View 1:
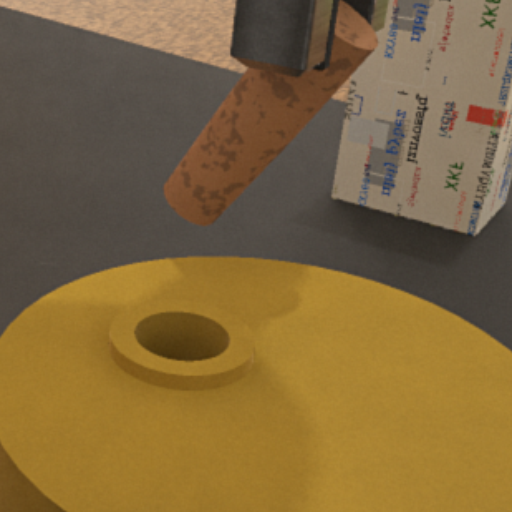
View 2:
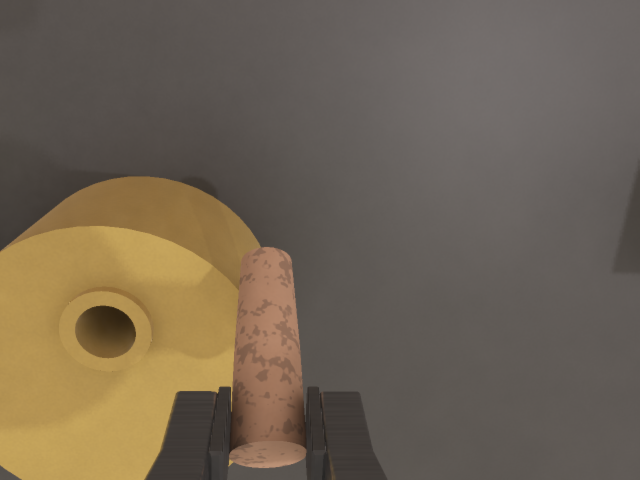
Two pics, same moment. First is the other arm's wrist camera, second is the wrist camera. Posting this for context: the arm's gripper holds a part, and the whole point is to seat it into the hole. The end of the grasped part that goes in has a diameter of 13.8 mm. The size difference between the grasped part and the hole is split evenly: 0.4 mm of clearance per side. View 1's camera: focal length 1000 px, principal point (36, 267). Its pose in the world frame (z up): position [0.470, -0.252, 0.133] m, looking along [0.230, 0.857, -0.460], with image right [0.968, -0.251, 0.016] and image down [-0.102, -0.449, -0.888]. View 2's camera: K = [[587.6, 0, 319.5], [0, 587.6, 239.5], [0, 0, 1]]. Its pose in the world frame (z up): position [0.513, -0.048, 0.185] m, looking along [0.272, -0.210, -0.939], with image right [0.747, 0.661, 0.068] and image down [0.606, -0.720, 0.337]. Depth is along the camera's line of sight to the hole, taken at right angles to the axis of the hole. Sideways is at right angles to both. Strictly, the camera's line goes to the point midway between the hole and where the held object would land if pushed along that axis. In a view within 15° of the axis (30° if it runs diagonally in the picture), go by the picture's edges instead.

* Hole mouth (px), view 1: (182, 335)
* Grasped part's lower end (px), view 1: (190, 201)
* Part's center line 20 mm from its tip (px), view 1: (251, 127)
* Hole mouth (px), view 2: (105, 332)
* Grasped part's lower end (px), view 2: (266, 262)
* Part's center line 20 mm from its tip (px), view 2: (267, 337)
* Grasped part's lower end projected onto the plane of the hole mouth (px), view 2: (266, 257)
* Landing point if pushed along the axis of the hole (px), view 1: (188, 217)
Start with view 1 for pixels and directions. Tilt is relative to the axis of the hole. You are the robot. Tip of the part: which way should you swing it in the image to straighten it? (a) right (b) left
a
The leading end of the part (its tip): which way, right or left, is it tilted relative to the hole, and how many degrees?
Left, 29°
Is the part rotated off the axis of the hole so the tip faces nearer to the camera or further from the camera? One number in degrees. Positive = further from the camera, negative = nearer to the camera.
14
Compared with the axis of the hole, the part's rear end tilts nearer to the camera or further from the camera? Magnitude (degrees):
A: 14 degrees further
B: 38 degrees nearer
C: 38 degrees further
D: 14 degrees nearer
D
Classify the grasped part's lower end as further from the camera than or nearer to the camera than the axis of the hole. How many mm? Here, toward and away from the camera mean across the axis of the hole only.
44.4 mm further
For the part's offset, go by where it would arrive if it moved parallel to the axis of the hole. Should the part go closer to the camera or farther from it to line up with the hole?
Closer
